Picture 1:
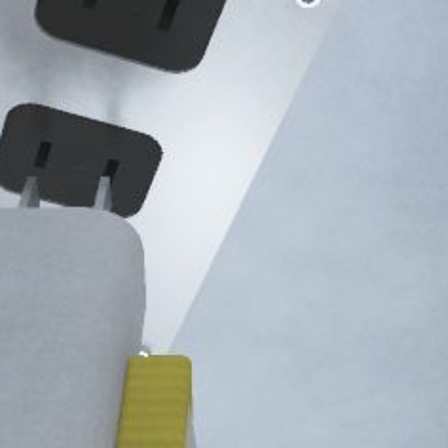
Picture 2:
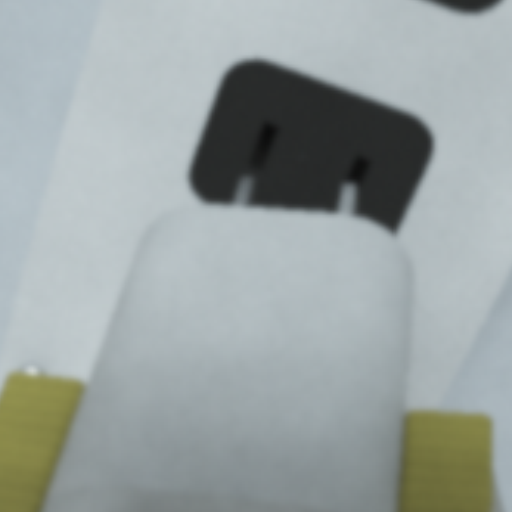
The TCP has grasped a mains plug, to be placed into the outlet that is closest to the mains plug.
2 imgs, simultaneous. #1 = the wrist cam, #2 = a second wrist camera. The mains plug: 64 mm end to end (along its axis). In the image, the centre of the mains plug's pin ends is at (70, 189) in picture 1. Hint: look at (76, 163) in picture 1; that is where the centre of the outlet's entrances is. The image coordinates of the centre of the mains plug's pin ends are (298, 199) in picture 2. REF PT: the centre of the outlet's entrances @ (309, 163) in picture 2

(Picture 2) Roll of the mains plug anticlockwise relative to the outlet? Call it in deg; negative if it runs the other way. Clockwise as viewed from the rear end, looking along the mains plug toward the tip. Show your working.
Across its tip, its midline runs from (242, 195) to (355, 203)
Matched to the outlet, that would run from (245, 180) to (352, 218)
So it's rolled about 19° anticlockwise
So: 19

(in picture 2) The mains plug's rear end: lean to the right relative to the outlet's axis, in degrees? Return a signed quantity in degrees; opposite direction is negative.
0

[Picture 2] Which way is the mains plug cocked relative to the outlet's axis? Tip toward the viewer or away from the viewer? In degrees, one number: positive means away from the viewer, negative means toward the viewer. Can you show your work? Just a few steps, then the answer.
Tip at (298, 199)
50 mm back along its center line: (234, 503)
If it were straight, that would be at (246, 461)
The difference has a component of 45.5 px away from the viewer
At about 7.84 px/mm, that's 45.5 / 7.84 = 5.8 mm
Its rear end leans asin(5.8 / 50) = 7° that way, so its tip points toward the viewer
So: -7

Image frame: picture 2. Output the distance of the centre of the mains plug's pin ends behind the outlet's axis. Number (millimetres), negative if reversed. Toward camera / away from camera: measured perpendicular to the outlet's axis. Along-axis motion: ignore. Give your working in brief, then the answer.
Picture 2: tip at (298, 199), outlet at (309, 163)
Picture 1: tip at (70, 189), outlet at (76, 163)
Let g be the gap along the axis, d the offset away from picture 2's camera, and s the offset to the right in picture 2
s ≈ -0.4 mm
In picture 2 it looks 4.7 mm out along the axis: 0.46 g + 0.89 d = 4.7
In picture 1 it looks 4.6 mm out along the axis: 0.71 g - 0.7 d + 0.09 s = 4.6
Solving: g = 7.8 mm, d = 1.3 mm
So: 1.3
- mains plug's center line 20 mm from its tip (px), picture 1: (48, 271)
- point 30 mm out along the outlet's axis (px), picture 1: (40, 298)
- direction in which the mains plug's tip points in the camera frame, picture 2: [0.06, -0.52, 0.85]
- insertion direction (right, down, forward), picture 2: [0.03, -0.42, 0.91]
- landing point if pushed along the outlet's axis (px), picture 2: (304, 170)
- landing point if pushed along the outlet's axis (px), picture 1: (78, 159)
